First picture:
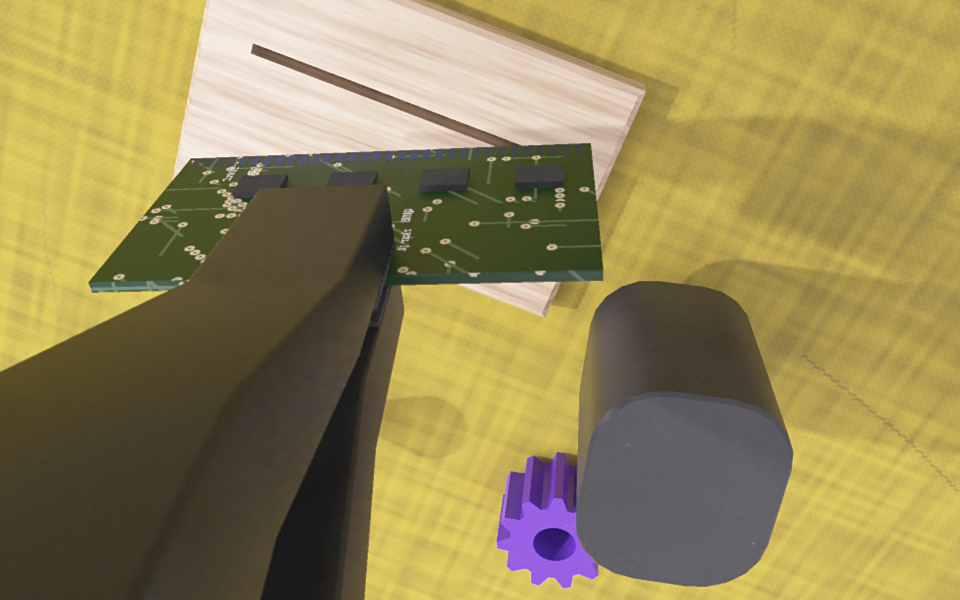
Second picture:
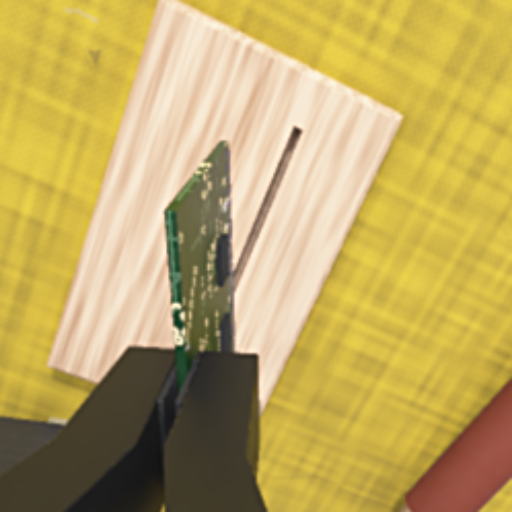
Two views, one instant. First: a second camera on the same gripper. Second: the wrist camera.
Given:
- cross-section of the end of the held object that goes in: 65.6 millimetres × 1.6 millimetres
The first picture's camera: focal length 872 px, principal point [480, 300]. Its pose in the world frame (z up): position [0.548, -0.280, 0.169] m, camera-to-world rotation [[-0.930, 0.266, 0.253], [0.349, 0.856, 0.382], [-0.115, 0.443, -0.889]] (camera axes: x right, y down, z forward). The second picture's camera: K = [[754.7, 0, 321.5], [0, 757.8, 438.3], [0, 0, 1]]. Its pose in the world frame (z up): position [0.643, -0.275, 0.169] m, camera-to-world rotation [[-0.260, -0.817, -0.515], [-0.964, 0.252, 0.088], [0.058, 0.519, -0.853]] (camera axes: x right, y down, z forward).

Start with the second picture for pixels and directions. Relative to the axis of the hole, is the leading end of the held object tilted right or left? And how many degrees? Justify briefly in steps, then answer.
Leading end at [230, 323]
10 mm back along its center line: [221, 347]
If it were straight, that would be at [228, 345]
The difference has a component of 6.6 px left
At about 5.68 px/mm, that's 6.6 / 5.68 = 1.2 mm
Its tail end leans asin(1.2 / 10) = 7° that way, so its leading end points right
Answer: right, 7°
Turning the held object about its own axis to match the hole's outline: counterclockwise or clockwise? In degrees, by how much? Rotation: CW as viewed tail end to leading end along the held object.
clockwise, 23°
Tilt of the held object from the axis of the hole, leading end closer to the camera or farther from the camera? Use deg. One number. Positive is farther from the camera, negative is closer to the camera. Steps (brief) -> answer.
If it were straight, the held object would be seen about 23° from end-on
It's seen about 27° from end-on
Its tail end leans 27 - 23 = 4° farther from the camera, so its leading end points closer to the camera
Answer: -4
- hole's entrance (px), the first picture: [416, 111]
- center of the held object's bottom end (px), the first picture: [387, 154]
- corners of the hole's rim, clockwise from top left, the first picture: [256, 44], [577, 166], [573, 176], [254, 55]
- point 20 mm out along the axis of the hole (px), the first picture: [395, 140]
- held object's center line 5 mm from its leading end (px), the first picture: [382, 167]
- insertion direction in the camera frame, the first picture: [0.12, -0.44, 0.89]
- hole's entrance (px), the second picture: [237, 274]
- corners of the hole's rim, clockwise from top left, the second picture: [292, 129], [301, 133], [191, 396], [183, 392]
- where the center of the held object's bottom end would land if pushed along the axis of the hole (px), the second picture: [236, 274]
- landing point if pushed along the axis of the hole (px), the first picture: [417, 112]
